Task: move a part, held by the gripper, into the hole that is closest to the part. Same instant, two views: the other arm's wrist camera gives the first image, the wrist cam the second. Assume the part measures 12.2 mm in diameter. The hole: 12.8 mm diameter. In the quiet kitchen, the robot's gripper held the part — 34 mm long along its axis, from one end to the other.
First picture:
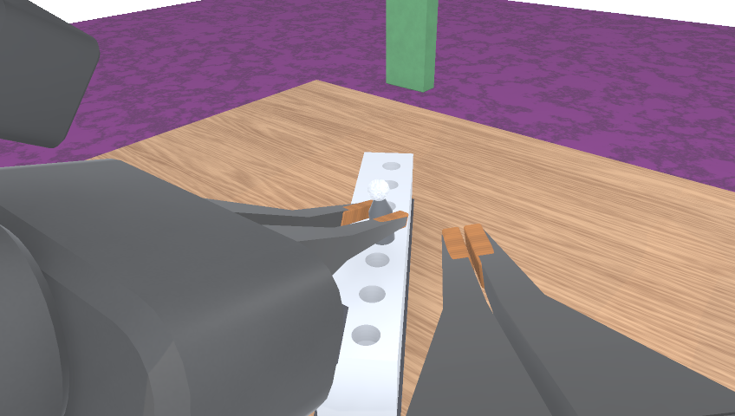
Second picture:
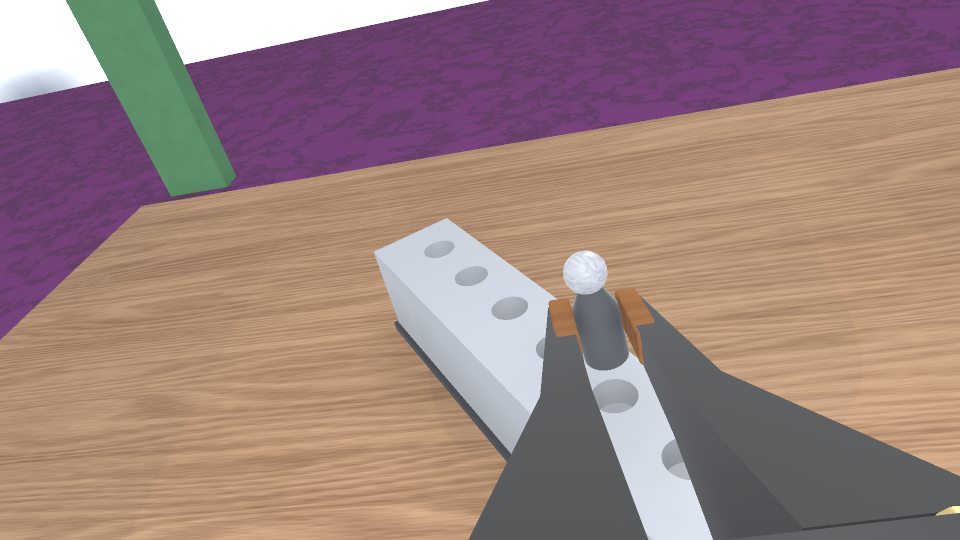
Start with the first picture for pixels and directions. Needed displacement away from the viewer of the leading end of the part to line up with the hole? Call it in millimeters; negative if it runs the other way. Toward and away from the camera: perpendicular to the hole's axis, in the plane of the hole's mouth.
-4.8

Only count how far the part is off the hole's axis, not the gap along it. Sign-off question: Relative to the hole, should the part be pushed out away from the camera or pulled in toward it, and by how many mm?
In toward the camera, 4.8 mm

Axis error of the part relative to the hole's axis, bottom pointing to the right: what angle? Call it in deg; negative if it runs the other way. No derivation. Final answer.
5

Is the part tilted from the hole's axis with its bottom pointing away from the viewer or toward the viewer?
toward

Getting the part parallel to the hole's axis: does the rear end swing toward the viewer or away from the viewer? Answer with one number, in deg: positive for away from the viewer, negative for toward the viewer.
-2
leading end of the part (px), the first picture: (383, 239)
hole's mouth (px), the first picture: (377, 259)
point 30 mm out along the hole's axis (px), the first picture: (377, 210)
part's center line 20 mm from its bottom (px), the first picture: (380, 205)
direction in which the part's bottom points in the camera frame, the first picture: [0.10, 0.87, 0.48]
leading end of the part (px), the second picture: (606, 355)
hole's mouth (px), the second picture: (614, 395)
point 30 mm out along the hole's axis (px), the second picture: (603, 310)
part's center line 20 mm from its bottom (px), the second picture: (592, 299)
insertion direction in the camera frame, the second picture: [0.21, 0.81, 0.55]
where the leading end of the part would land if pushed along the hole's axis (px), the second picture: (610, 381)
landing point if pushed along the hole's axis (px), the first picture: (383, 254)

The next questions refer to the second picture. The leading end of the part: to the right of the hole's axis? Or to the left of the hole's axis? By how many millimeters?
left, 0.7 mm

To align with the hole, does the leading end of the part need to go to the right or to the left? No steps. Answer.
right
